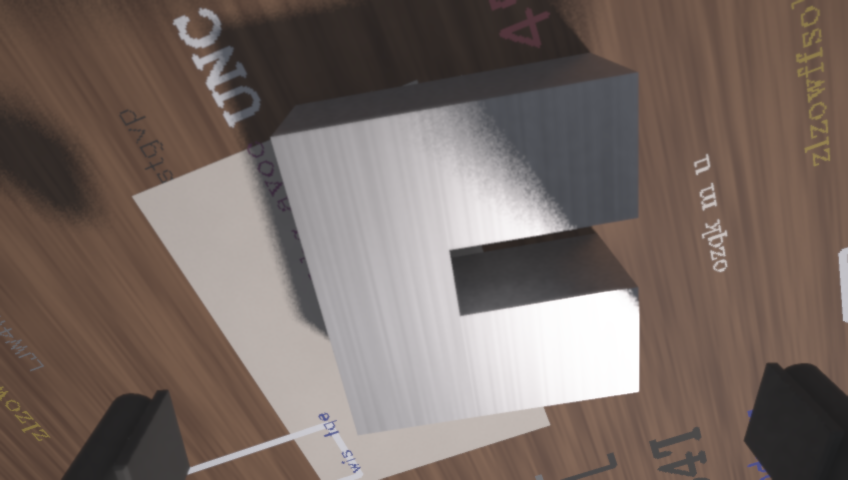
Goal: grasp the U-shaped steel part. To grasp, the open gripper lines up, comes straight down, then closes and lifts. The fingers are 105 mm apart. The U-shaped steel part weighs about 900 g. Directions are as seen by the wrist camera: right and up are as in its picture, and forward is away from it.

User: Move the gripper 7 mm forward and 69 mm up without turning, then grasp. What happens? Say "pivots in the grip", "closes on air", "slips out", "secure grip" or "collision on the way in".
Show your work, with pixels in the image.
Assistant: Open fingertips: (195, 58) and (729, 43)
Their height above the table: 13 mm
Way in: clear.
The fingers overlap it by 14 mm from their tips.
They meet a corner or a slope.
That's too steep for friction to hold.
Answer: slips out

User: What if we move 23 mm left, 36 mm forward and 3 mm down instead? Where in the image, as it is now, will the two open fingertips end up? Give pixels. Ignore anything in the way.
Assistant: (148, 392) and (574, 373)

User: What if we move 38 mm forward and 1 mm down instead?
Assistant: (247, 382) and (664, 364)

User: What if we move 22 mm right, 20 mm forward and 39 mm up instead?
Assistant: (321, 214) and (797, 197)

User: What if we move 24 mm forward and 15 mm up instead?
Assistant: (227, 324) and (691, 305)
